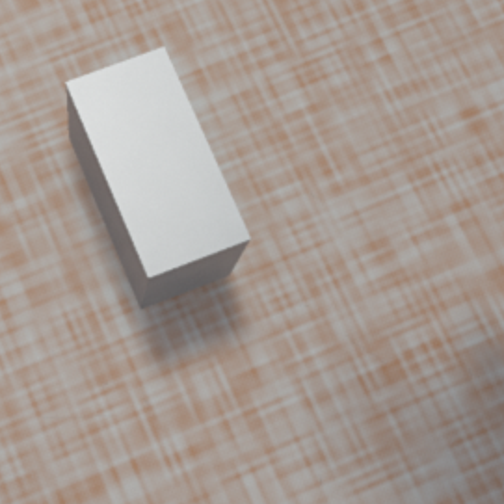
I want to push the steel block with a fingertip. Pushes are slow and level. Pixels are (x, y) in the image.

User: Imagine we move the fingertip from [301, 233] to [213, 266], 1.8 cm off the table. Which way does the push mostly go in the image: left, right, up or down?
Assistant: left

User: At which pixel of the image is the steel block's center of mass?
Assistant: [151, 183]

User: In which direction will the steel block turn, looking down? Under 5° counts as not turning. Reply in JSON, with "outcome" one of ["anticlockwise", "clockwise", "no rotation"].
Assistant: {"outcome": "clockwise"}
